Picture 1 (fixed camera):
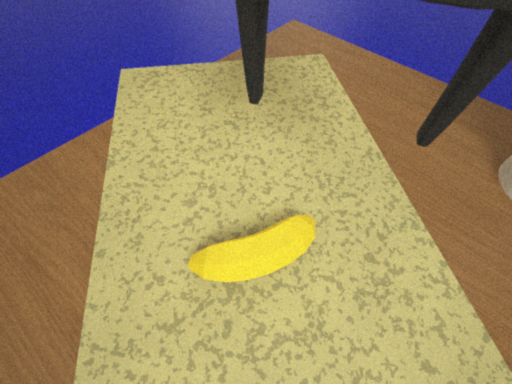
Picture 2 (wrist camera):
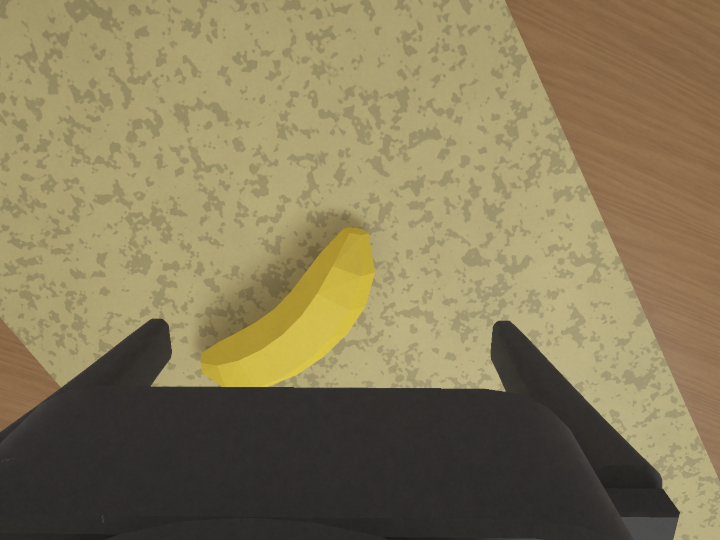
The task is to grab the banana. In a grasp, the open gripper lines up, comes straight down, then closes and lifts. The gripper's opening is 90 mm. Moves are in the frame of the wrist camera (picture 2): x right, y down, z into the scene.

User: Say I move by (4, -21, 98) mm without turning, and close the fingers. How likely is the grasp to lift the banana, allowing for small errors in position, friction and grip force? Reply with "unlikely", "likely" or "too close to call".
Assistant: unlikely

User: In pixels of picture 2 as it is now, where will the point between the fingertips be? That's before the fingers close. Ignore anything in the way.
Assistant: (351, 266)

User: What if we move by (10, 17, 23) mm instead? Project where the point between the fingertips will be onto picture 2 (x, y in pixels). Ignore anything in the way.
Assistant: (366, 382)

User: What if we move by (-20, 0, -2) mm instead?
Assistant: (259, 340)

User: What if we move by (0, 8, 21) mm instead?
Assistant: (333, 356)

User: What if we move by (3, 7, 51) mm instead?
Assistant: (346, 340)

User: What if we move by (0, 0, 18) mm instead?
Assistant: (333, 332)

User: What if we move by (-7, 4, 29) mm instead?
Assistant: (314, 341)

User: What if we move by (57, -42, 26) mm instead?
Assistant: (508, 202)

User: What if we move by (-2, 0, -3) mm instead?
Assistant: (323, 340)
